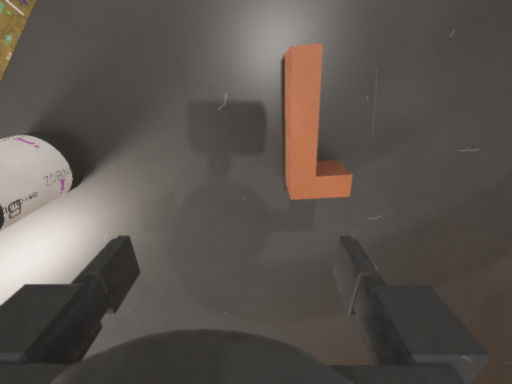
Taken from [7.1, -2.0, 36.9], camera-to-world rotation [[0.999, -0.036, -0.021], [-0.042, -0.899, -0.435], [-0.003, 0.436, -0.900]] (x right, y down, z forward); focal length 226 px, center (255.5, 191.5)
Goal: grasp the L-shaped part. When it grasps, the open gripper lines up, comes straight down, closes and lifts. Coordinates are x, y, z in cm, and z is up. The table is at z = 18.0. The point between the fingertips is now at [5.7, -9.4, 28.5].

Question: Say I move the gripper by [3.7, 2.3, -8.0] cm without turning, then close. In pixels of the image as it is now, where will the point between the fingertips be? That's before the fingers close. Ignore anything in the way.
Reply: [291, 156]

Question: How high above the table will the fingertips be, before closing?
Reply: 2.5 cm

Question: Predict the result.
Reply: It's held firmly, and lifts cleanly.
